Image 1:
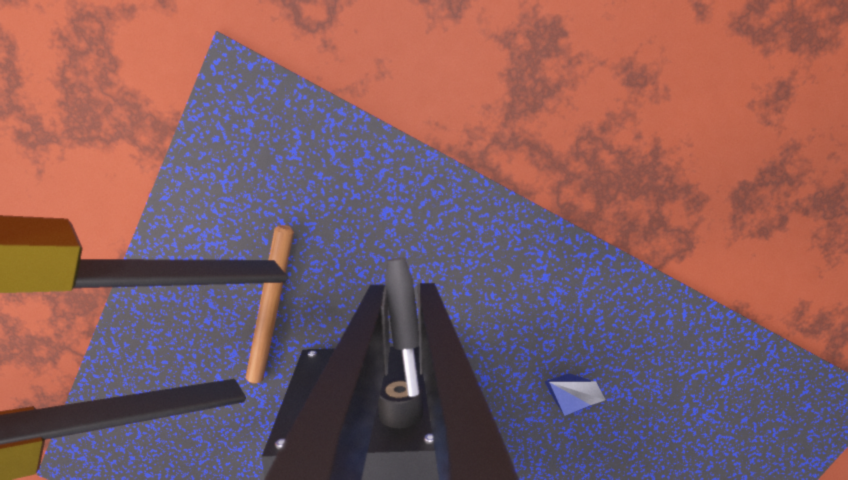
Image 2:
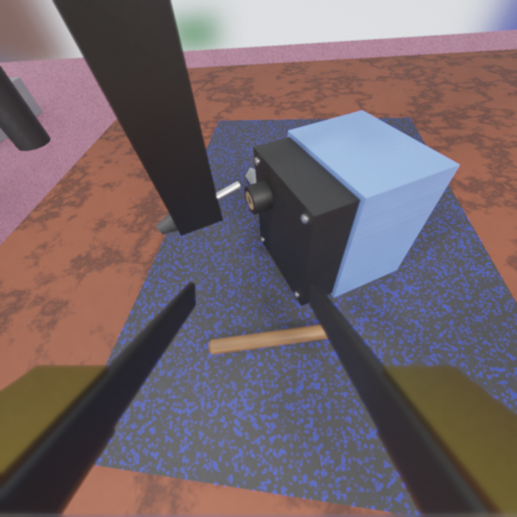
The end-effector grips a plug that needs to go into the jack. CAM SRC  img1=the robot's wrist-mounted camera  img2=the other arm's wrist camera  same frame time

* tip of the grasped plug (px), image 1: [413, 395]
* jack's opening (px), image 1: [399, 389]
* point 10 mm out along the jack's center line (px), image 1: [398, 364]
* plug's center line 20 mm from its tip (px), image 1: [406, 339]
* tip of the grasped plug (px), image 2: [239, 184]
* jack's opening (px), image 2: [249, 200]
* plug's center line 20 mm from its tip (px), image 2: [207, 202]
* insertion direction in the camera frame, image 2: [0.92, -0.35, 0.20]
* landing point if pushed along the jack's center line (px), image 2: [244, 182]
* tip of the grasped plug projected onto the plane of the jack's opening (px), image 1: [413, 402]
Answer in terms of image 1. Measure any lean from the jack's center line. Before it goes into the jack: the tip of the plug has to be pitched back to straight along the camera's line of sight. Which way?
Away from the lens
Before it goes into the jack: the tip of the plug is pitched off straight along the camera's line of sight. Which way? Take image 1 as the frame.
Toward the lens
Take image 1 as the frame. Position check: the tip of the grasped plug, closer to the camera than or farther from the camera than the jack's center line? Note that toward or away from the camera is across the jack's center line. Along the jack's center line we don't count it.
closer
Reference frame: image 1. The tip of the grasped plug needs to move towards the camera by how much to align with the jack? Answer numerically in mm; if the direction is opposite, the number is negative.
-8.5
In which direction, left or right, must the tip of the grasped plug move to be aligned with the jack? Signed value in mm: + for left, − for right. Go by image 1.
+4.8
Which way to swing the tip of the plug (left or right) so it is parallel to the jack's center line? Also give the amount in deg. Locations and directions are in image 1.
5° left
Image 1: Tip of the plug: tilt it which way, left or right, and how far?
5° to the left
